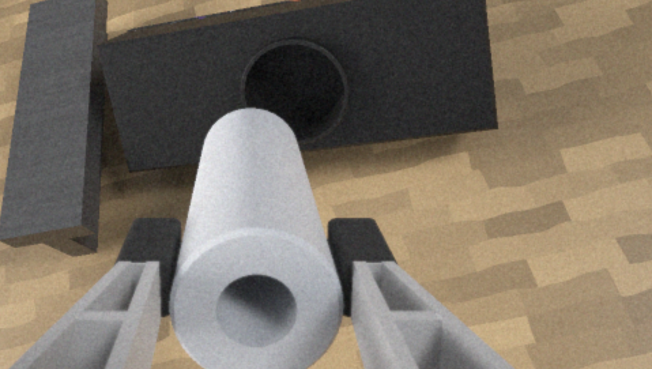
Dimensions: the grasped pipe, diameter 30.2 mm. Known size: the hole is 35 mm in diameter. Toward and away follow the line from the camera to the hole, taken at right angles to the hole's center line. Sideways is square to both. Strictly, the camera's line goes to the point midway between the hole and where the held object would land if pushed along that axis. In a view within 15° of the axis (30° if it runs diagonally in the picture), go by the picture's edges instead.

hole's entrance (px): [293, 93]
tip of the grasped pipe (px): [250, 154]
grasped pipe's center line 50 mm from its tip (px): [253, 225]
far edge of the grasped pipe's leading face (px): [234, 196]
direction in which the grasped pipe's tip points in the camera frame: [0.00, -0.21, 0.98]
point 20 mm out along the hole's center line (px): [287, 110]
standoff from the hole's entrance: 26.3 mm
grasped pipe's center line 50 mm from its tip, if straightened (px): [213, 234]
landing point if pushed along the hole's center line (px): [263, 127]

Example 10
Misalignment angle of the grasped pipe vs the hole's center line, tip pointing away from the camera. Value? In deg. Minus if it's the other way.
7

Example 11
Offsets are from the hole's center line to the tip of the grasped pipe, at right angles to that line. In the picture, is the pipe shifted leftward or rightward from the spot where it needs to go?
It's shifted leftward.

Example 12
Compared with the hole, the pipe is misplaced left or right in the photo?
Left

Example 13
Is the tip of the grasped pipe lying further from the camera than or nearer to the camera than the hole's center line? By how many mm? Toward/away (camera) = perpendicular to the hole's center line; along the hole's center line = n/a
further, 16.2 mm

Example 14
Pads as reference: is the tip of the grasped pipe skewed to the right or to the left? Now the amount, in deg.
0°
